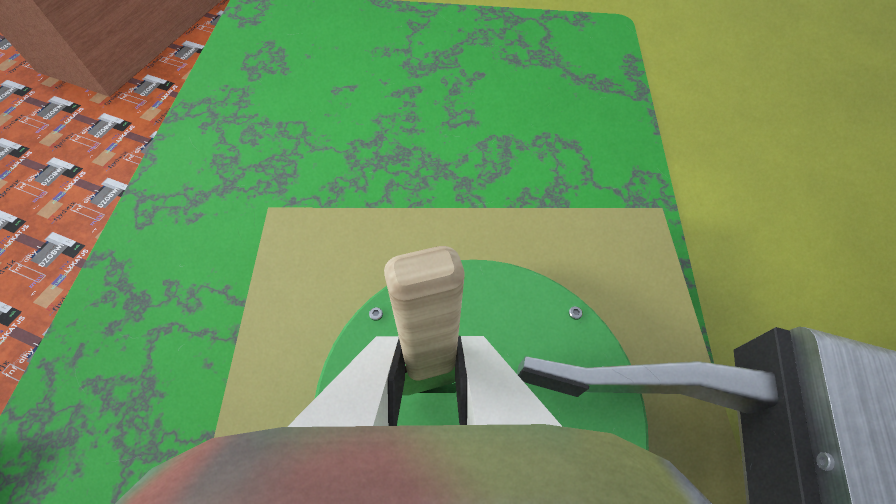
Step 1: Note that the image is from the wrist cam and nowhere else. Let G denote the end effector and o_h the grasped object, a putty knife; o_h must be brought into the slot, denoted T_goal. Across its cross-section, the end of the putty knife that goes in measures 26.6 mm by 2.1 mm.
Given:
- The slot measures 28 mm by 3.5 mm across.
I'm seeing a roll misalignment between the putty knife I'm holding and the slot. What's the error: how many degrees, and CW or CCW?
15° CCW

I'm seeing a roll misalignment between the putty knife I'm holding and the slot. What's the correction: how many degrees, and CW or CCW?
15° CW

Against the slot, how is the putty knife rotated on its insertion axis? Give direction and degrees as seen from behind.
Anticlockwise 15°

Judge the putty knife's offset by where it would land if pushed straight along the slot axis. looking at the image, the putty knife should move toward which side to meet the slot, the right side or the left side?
the left side

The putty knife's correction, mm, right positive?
-4.7 mm

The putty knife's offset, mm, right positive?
4.7 mm

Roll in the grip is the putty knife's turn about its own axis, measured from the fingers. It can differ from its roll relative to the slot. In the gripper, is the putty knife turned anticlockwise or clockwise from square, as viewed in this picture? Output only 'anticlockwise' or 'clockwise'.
anticlockwise
